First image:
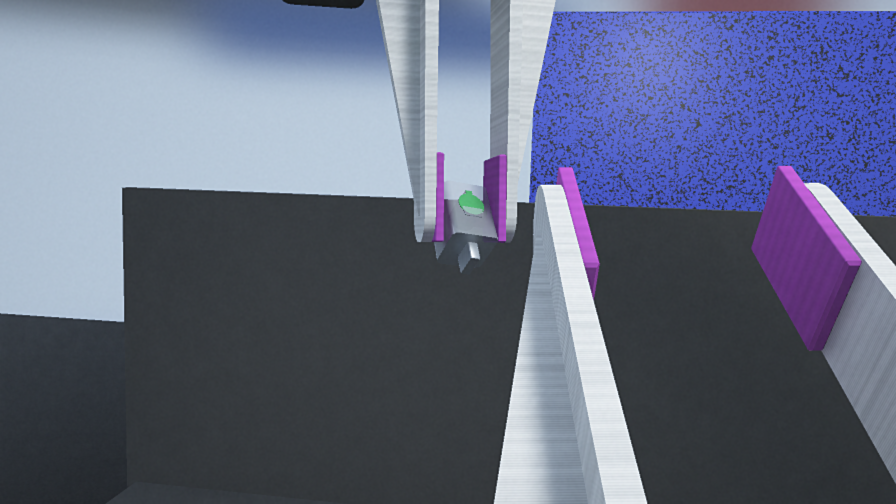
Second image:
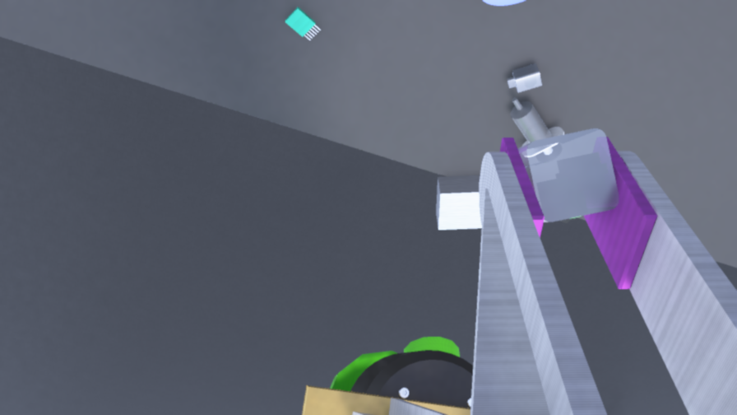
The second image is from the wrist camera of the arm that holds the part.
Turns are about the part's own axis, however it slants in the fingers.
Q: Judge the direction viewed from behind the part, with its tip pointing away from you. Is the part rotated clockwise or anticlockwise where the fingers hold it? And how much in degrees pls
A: Anticlockwise, 11.3°

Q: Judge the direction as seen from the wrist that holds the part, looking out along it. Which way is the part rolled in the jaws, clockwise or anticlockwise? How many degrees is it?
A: Anticlockwise, 11.3°

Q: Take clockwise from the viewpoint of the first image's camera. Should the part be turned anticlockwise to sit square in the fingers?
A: Yes

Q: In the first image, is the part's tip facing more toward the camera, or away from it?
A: Toward
